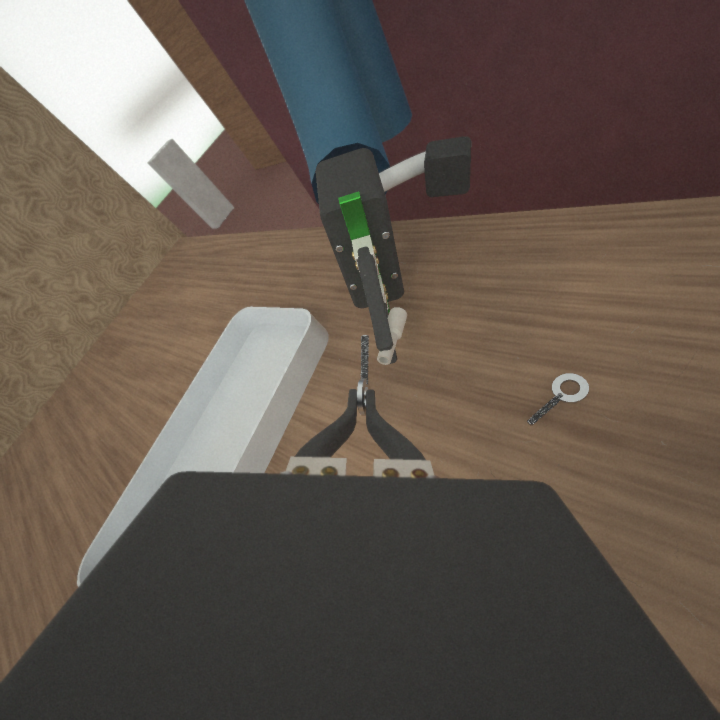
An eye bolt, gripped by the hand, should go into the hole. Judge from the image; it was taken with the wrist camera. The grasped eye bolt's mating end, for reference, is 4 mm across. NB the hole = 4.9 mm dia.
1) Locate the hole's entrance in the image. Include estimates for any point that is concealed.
(383, 360)

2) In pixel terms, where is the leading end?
(365, 336)

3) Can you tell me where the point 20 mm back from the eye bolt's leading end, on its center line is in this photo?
(364, 377)

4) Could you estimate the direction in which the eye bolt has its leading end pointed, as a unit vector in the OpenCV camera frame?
[0.02, -0.97, 0.26]

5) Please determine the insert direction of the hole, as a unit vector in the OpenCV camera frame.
[0.28, -0.75, 0.60]

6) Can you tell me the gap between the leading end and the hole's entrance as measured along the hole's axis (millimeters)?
3.4

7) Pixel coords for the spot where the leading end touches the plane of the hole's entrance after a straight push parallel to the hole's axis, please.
(367, 331)

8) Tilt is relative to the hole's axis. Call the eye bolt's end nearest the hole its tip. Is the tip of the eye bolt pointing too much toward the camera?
Yes

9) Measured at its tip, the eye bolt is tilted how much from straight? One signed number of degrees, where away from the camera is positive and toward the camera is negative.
-21°

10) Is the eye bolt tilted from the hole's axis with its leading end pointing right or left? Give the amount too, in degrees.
18° left

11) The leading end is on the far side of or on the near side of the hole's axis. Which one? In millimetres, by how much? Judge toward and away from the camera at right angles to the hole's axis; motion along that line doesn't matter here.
17.2 mm to the near side

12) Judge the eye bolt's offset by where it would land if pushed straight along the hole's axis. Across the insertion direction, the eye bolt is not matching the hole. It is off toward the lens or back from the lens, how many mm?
Toward the lens, 17.2 mm.

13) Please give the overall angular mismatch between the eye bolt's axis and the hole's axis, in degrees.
28
